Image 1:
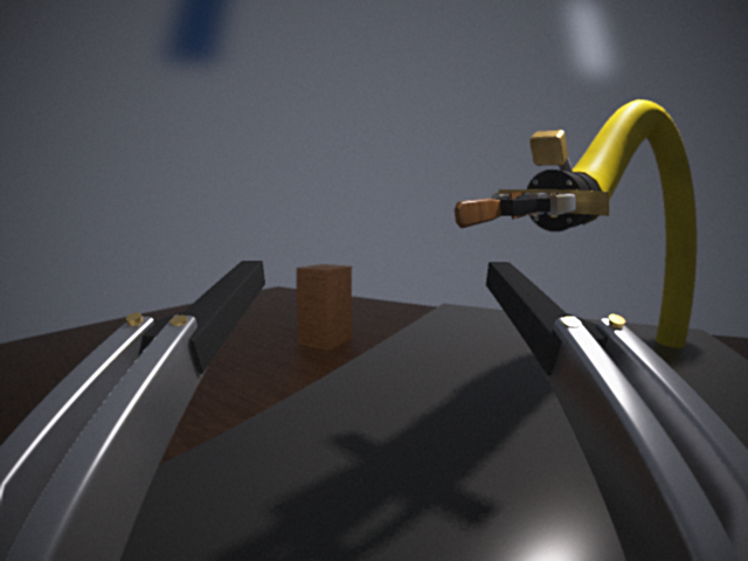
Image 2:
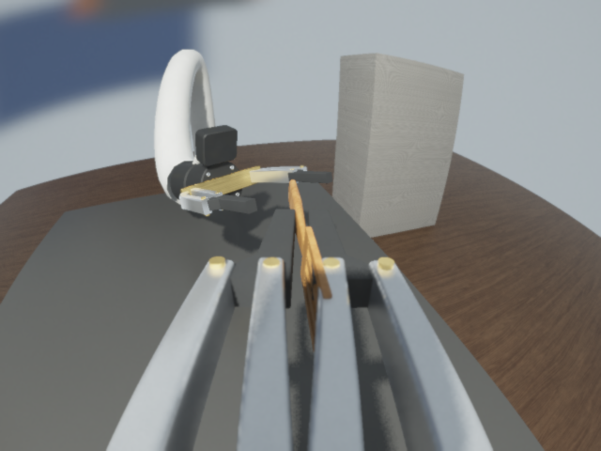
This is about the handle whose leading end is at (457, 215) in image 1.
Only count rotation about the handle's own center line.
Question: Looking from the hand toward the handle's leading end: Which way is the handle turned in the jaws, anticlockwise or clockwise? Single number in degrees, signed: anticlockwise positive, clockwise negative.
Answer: -5
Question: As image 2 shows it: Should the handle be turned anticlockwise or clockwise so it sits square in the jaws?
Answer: anticlockwise
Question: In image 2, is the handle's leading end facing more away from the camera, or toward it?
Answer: away
